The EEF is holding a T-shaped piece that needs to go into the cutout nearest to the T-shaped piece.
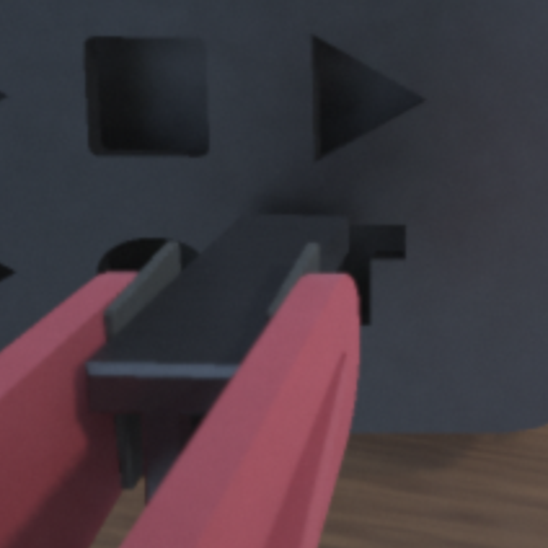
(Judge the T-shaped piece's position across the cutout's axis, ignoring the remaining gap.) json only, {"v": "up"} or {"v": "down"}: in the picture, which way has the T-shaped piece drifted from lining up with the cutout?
{"v": "up"}
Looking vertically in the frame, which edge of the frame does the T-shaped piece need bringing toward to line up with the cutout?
The bottom edge
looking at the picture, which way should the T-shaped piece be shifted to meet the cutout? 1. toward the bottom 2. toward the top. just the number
1
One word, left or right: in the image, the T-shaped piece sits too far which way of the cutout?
left
